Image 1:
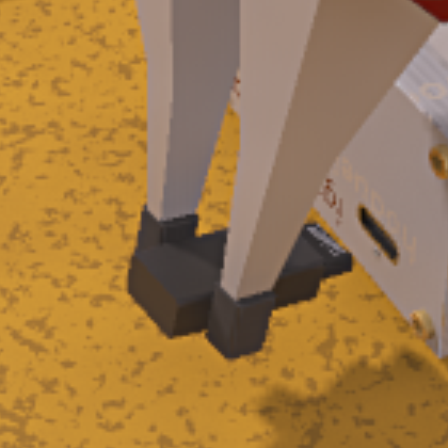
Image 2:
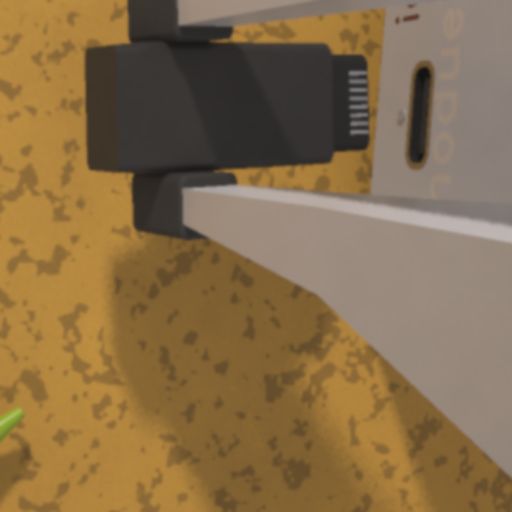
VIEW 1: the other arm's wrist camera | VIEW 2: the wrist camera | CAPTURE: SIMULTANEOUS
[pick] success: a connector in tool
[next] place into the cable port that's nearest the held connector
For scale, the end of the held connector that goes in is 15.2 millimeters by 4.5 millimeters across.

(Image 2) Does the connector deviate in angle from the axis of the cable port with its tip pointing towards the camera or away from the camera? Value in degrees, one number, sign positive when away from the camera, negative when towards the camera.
13
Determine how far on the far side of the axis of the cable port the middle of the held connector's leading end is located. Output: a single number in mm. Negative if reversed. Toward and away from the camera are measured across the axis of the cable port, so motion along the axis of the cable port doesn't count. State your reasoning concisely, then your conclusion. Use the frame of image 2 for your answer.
Image 2: tip at [360, 102], cable port at [420, 114]
Image 1: tip at [332, 246], cable port at [377, 233]
Let g be the gap along the axis, d the offset away from image 2's camera, and s the offset downward in image 2
s ≈ -0.8 mm
In image 2 it looks 9.3 mm out along the axis: 0.86 g + 0.52 d = 9.3
In image 1 it looks -0.6 mm across the axis (down is positive): 0.62 d + 0.78 s = -0.6
Solving: g = 10.8 mm, d = 0.0 mm
Final answer: 0.0
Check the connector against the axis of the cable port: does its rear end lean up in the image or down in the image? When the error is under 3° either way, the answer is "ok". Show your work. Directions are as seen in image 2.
Tip at [360, 102]
30 mm back along its center line: [199, 106]
If it were straight, that would be at [181, 80]
The difference has a component of 22.9 px down in the image
At about 6.8 px/mm, that's 22.9 / 6.8 = 3.4 mm
Its rear end leans asin(3.4 / 30) = 7° that way, so its tip points up in the image
Final answer: down
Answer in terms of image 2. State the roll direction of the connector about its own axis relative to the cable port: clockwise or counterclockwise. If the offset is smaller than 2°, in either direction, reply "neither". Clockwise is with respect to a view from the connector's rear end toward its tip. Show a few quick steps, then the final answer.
Across its tip, its midline runs from [358, 54] to [361, 150]
Matched to the cable port, that would run from [358, 54] to [361, 150]
So it's rolled about 0°
Final answer: neither
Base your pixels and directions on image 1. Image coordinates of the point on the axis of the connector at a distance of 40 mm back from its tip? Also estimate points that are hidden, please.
[176, 289]
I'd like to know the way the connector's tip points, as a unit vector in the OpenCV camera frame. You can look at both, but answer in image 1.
[0.79, -0.22, 0.57]
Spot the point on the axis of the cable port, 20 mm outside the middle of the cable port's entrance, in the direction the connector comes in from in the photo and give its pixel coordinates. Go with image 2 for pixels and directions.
[306, 101]
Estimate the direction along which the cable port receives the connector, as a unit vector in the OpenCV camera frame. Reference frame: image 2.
[0.95, 0.11, 0.28]
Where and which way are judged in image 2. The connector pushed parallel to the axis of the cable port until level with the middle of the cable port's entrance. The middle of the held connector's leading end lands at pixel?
[420, 109]
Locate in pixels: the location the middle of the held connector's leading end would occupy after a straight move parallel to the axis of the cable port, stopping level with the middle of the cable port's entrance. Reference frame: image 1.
[375, 231]
